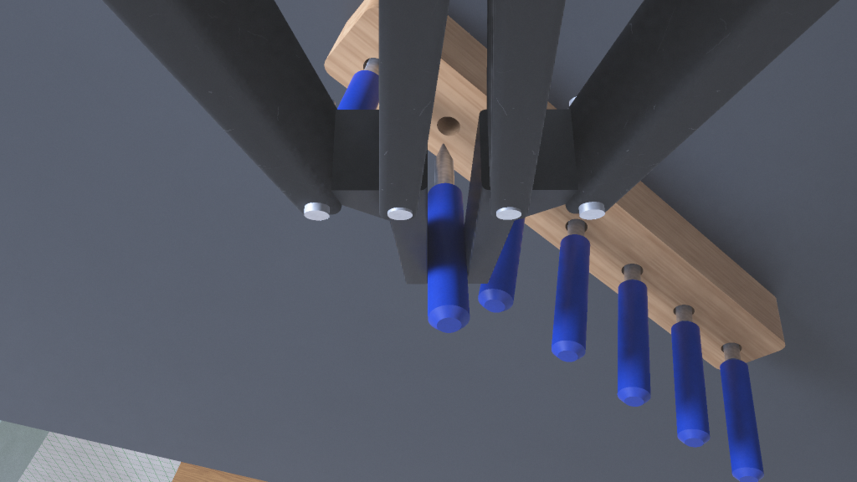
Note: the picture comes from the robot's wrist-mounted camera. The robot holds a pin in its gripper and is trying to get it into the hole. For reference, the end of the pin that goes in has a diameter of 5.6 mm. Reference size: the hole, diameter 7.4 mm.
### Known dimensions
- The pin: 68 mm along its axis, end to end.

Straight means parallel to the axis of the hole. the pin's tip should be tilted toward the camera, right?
yes
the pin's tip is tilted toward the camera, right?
no
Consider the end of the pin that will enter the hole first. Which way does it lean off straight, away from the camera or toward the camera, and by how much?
Away from the camera, 4.0°
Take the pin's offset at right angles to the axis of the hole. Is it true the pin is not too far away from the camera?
Yes
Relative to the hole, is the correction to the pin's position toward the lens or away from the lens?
Away from the lens
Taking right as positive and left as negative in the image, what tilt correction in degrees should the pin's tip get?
10.7°
